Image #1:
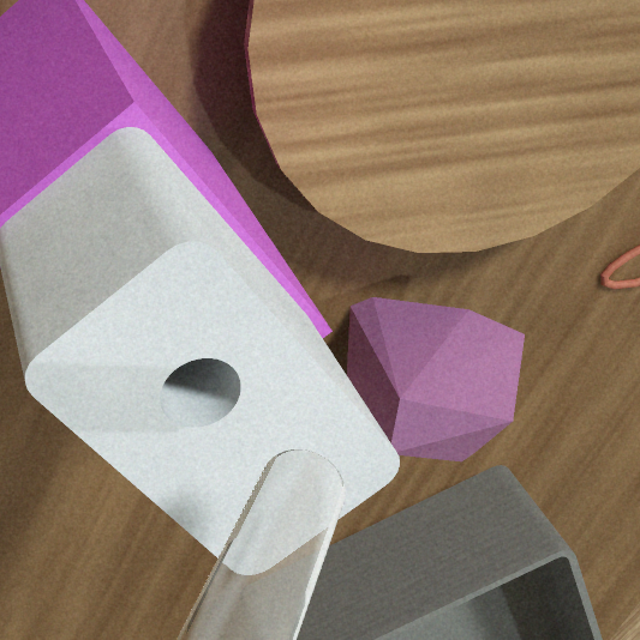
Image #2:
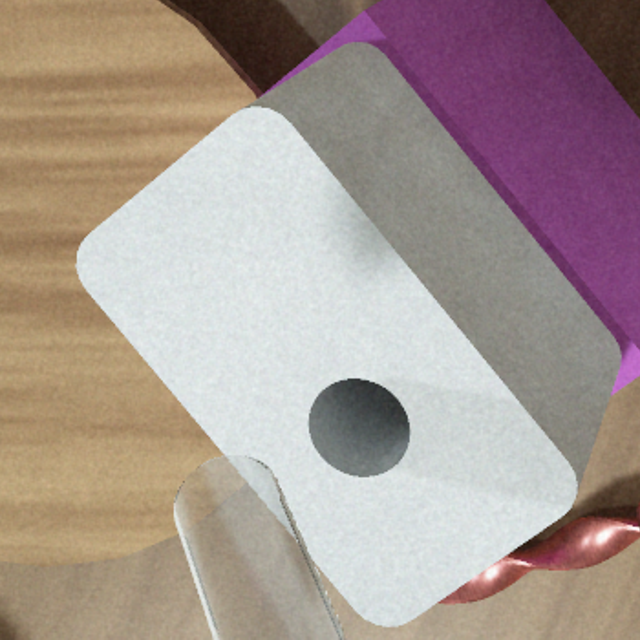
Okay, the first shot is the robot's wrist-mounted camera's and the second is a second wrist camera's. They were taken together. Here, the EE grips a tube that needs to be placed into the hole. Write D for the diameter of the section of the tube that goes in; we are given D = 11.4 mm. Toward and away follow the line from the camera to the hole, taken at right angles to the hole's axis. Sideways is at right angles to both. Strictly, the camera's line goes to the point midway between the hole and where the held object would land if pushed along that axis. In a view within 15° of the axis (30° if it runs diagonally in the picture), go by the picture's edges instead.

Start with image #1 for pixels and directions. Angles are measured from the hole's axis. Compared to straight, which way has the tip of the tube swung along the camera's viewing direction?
Away from the camera

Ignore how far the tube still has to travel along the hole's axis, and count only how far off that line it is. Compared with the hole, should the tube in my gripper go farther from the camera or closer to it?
It should go closer to the camera.

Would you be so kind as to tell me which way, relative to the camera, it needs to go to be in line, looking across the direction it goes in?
Toward the camera

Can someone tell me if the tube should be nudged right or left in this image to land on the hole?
It should be nudged left.

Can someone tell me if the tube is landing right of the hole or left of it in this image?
It's landing right of it.

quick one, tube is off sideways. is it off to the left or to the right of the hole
to the right

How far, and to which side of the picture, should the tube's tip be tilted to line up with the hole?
23° to the left
